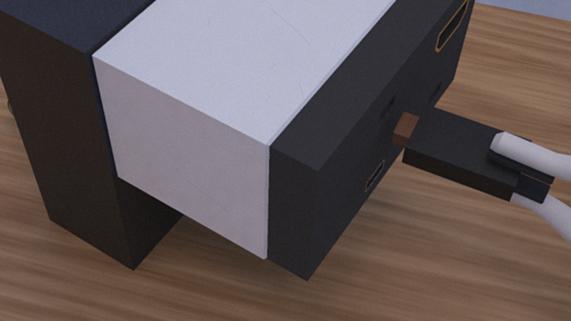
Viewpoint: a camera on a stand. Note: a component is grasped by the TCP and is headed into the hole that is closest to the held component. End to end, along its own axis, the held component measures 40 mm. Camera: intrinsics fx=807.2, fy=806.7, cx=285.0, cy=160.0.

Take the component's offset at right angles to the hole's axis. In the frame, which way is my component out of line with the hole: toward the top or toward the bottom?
bottom

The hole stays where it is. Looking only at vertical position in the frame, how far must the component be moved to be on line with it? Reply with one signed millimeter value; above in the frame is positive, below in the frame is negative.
+3.4 mm

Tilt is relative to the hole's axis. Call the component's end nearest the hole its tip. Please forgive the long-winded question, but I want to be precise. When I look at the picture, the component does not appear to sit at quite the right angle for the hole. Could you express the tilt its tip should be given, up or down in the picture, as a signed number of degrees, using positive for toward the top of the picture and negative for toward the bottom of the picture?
+6°

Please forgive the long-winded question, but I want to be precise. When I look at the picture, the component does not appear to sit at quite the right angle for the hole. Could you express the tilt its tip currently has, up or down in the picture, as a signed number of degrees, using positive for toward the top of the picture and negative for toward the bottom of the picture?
-6°

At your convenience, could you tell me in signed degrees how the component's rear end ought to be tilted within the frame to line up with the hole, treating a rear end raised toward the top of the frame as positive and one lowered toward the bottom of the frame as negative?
-6°

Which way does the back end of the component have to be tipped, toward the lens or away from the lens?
Toward the lens

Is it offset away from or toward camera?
Away
